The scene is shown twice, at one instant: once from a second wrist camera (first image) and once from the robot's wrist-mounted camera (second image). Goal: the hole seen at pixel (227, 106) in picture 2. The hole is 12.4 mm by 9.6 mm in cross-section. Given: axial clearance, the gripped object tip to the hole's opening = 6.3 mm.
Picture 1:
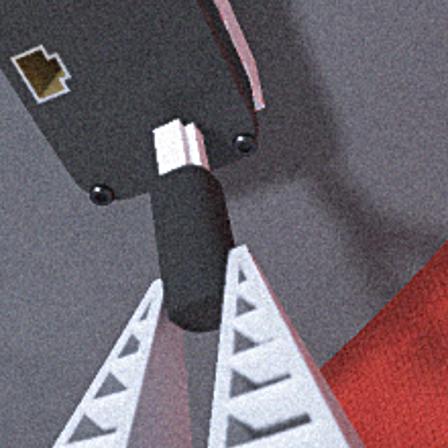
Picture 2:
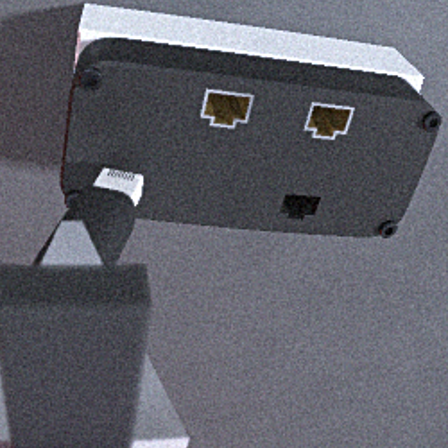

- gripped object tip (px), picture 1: (177, 137)
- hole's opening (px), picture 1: (40, 74)
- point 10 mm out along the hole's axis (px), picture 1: (32, 96)
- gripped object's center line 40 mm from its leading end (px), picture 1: (202, 281)
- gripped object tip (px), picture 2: (122, 180)
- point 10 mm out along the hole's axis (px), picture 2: (232, 123)
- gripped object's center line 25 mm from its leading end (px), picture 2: (94, 230)
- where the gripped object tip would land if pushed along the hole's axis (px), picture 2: (123, 169)
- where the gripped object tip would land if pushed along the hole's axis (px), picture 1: (177, 122)
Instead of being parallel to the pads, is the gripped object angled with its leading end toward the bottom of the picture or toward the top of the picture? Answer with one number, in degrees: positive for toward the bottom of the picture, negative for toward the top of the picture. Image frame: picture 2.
1
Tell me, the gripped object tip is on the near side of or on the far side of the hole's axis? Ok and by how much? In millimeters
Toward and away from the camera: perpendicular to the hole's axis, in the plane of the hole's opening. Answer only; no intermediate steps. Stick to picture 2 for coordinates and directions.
far side, 16.6 mm
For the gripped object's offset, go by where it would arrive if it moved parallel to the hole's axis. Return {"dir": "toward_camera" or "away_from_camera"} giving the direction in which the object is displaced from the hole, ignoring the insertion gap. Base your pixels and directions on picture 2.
{"dir": "away_from_camera"}
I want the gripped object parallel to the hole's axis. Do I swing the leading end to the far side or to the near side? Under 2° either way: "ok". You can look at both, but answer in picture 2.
near side
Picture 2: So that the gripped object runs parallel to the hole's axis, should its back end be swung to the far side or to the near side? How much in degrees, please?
far side, 4°
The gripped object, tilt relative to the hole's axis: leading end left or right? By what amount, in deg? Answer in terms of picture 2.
right, 15°
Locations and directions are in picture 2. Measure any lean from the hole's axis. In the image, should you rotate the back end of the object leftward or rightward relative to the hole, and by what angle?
Rightward, 15°
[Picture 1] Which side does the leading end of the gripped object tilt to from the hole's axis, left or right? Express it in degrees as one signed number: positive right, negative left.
-9
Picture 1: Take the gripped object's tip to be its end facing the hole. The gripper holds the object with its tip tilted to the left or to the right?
The tip is tilted to the left.
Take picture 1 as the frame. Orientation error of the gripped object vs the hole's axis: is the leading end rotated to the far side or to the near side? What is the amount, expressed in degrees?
near side, 13°
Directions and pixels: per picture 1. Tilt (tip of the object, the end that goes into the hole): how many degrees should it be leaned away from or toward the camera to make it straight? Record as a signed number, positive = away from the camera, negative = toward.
13°
